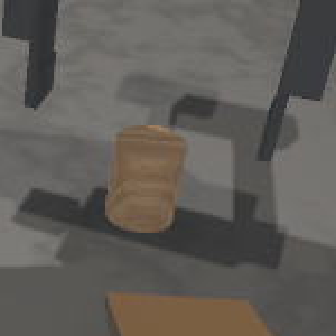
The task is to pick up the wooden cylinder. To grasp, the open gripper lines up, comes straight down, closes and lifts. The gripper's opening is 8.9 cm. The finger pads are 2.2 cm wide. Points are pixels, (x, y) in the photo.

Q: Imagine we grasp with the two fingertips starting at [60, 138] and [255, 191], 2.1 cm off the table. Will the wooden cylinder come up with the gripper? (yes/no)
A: yes
